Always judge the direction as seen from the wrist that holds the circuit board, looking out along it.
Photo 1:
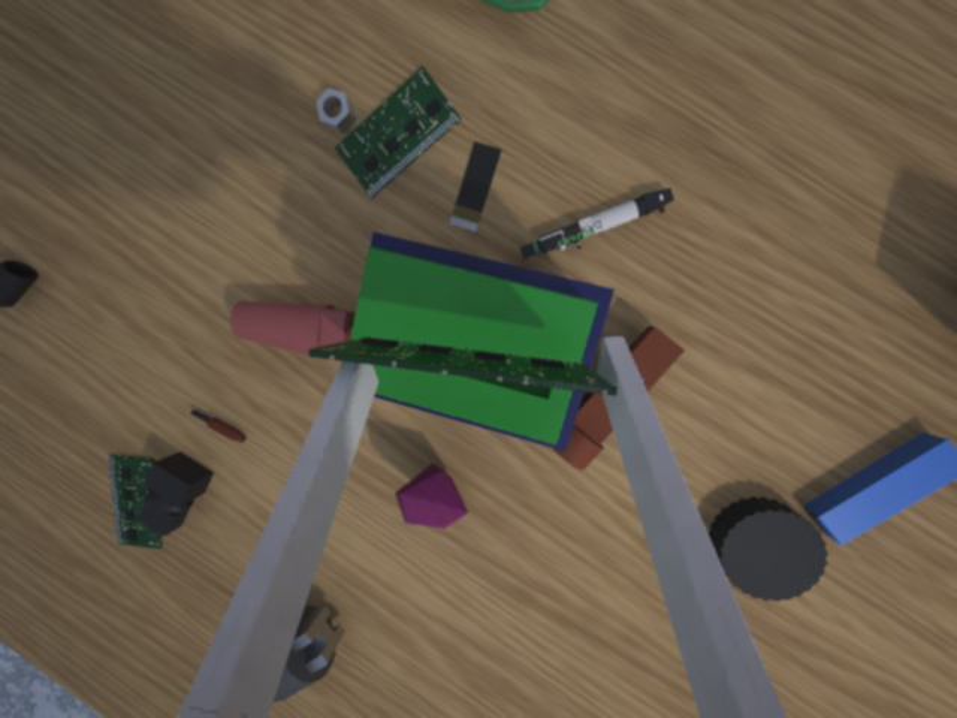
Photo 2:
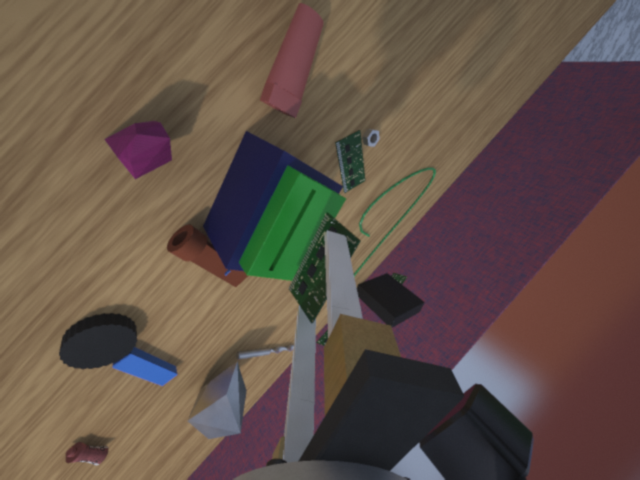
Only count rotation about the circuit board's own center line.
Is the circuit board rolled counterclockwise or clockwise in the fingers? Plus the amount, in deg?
9 degrees clockwise
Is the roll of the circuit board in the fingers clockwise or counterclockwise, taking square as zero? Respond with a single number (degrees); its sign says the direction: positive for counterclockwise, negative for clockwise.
-9
